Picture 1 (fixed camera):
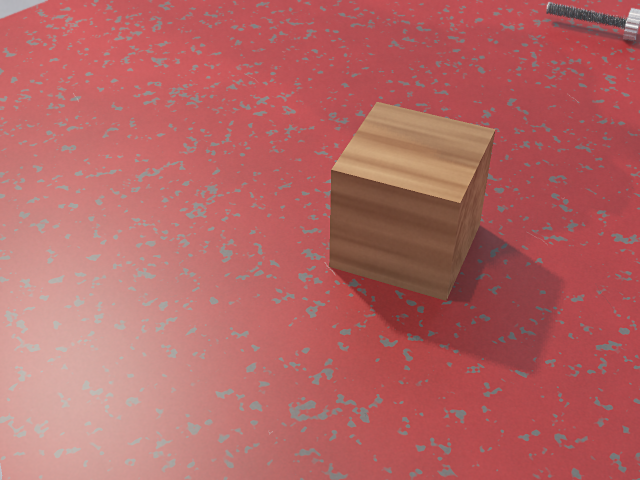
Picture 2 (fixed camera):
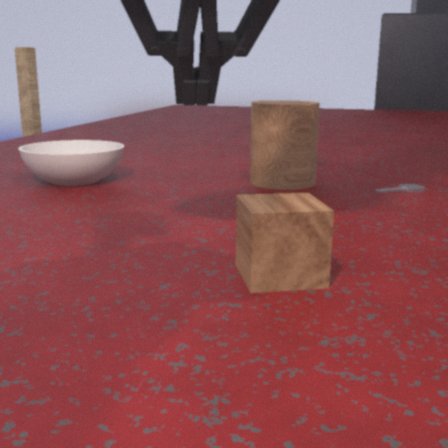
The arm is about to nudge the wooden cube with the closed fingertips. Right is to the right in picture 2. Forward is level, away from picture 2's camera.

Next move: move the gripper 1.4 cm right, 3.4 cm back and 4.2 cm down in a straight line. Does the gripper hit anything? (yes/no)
no
